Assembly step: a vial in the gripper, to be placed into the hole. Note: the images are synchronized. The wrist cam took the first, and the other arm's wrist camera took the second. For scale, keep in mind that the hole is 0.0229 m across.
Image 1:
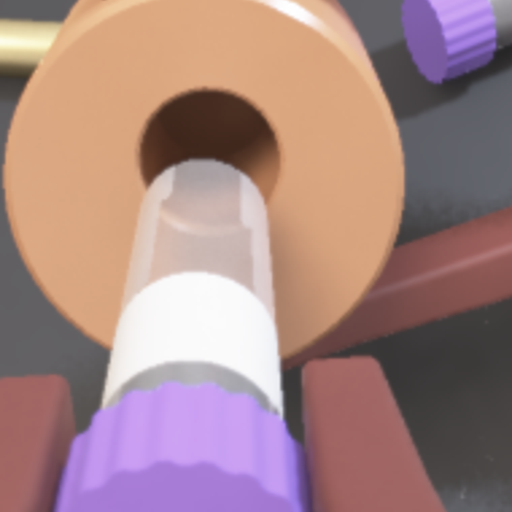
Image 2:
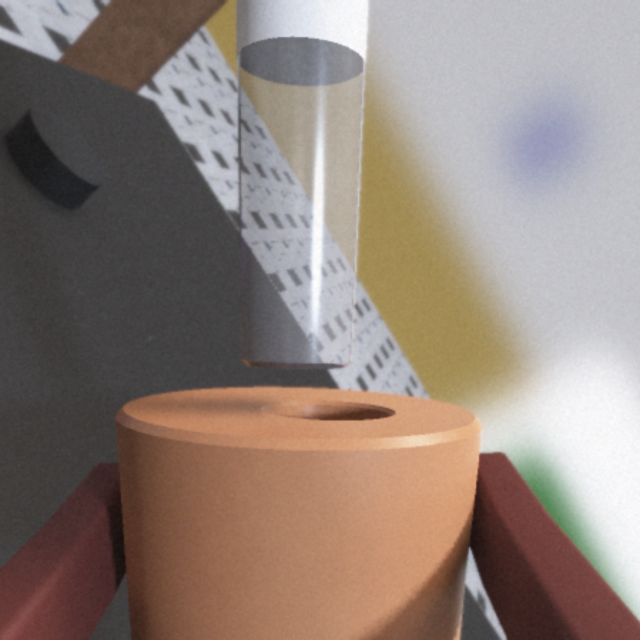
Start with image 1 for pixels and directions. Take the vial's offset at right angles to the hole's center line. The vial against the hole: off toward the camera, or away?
away

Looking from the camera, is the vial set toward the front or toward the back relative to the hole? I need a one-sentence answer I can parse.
It is set toward the back.
